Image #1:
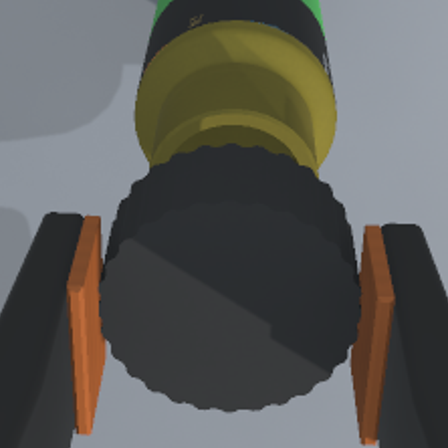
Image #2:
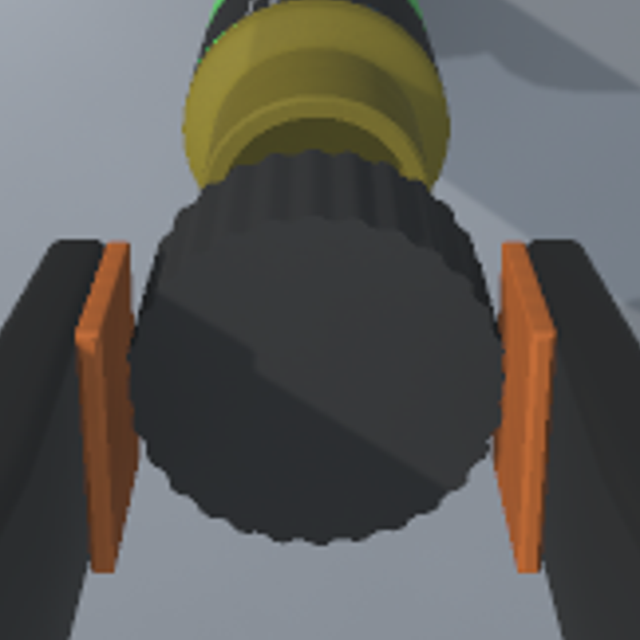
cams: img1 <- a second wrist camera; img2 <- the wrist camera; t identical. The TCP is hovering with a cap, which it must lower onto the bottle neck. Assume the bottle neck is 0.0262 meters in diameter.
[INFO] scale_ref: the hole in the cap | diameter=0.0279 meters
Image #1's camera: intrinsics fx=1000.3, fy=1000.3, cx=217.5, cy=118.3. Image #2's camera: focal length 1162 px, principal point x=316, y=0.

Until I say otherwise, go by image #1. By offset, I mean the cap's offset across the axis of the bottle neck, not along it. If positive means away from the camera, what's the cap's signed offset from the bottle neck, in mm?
-1.5 mm
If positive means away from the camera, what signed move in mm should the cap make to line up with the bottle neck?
+1.5 mm
